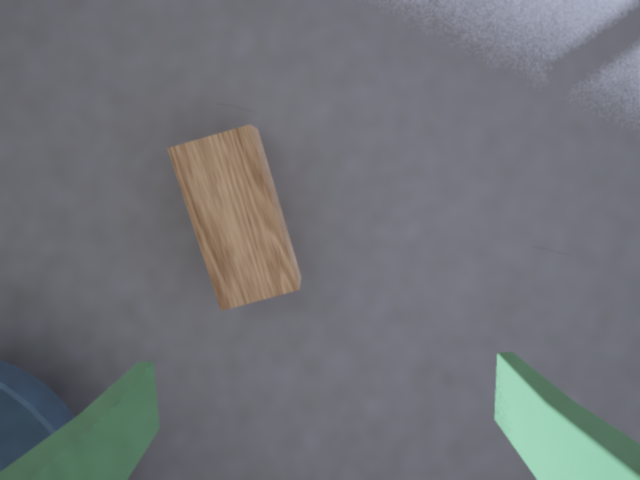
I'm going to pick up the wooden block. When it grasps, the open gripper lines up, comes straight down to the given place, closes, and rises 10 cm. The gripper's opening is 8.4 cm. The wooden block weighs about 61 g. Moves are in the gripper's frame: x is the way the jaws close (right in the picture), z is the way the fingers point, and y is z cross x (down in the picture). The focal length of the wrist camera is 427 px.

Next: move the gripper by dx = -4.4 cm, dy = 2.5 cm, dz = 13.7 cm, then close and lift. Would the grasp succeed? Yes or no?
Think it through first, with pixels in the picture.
Open fingertips: (173, 312) and (319, 308)
Their height above the table: 0.8 cm
Way in: clear.
The fingers overlap it by 1.8 cm from their tips.
They meet a corner or a slope.
That's too steep for friction to hold.
Answer: No

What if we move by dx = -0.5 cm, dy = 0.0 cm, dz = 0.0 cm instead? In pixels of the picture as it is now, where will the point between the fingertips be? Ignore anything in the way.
(306, 391)

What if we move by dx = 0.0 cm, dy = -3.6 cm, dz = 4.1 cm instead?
(321, 225)
